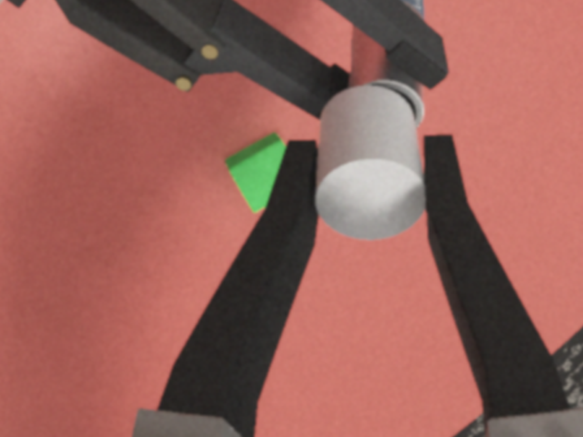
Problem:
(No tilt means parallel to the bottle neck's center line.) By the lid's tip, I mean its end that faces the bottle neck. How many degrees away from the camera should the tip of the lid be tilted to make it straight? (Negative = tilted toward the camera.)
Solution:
-4°
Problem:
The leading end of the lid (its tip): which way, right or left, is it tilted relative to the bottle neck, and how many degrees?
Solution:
Left, 5°
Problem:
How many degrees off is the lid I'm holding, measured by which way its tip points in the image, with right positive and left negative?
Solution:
-5°
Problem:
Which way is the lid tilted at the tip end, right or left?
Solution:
Left
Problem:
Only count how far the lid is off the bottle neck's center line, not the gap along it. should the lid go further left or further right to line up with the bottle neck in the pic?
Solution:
further right
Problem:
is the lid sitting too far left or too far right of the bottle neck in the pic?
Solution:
too far left
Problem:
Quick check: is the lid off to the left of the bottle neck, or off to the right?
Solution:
It's off to the left.
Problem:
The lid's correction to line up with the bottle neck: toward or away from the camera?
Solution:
Toward
